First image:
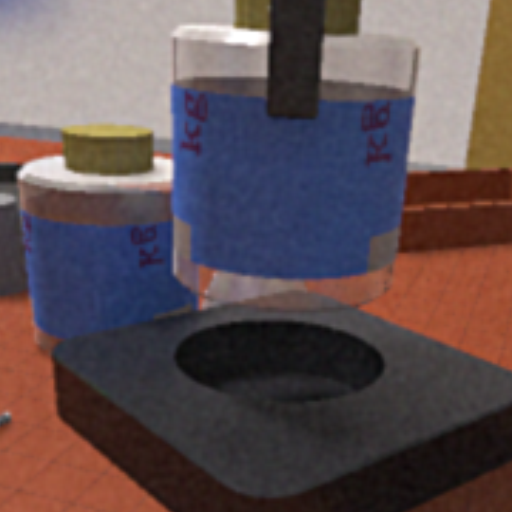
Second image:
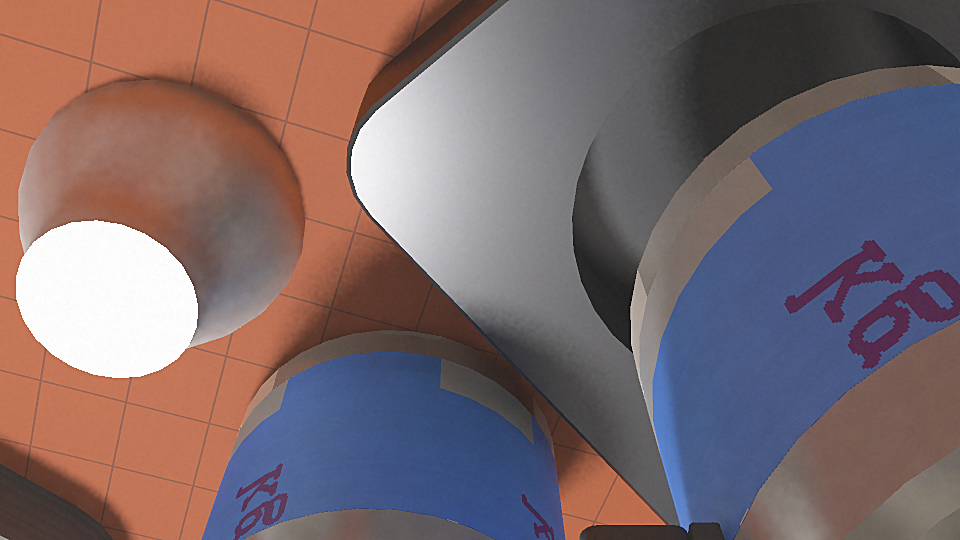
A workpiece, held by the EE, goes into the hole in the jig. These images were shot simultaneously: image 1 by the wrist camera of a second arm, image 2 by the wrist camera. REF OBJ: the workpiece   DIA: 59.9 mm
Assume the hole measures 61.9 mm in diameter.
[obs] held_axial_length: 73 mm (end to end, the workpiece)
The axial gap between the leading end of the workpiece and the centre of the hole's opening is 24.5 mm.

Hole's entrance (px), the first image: [279, 355]
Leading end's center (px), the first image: [283, 278]
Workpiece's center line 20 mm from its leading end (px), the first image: [287, 205]
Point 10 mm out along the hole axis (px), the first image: [281, 323]
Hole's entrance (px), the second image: [783, 217]
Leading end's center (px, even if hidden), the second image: [869, 298]
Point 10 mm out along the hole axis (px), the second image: [804, 246]
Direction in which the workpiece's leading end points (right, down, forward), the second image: [-0.02, -0.45, 0.89]
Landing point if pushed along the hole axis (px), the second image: [808, 218]
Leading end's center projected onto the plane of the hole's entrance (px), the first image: [278, 360]
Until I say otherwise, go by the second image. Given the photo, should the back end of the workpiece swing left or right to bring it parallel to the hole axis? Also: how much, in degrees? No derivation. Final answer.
0°
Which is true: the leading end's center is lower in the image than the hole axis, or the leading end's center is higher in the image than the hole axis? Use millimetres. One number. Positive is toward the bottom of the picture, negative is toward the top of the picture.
0
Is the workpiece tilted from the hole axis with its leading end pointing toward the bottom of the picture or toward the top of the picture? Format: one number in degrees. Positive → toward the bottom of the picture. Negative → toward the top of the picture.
0
